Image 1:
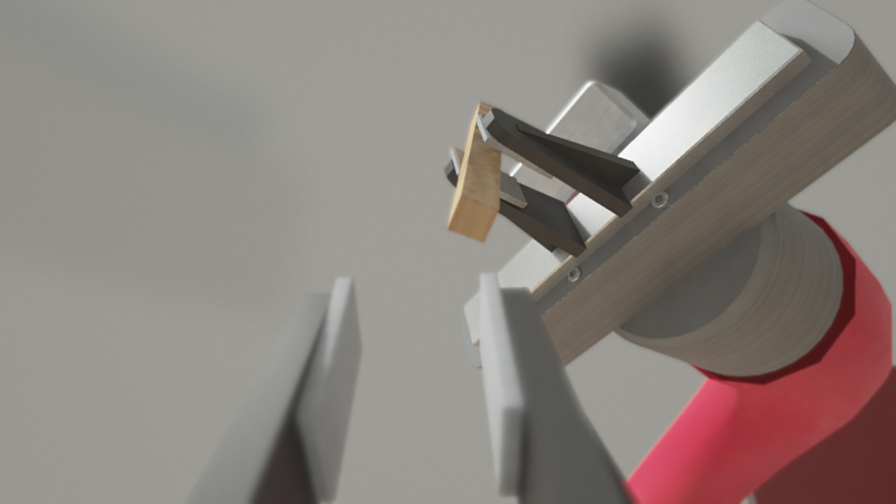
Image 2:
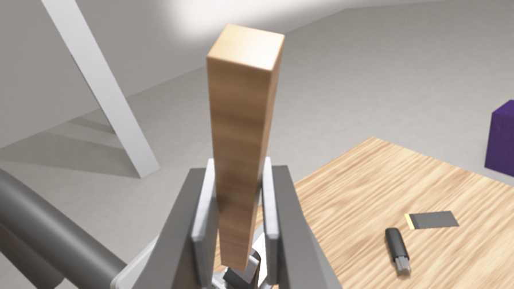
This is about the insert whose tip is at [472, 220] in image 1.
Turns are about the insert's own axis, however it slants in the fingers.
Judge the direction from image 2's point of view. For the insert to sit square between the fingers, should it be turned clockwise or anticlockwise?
anticlockwise
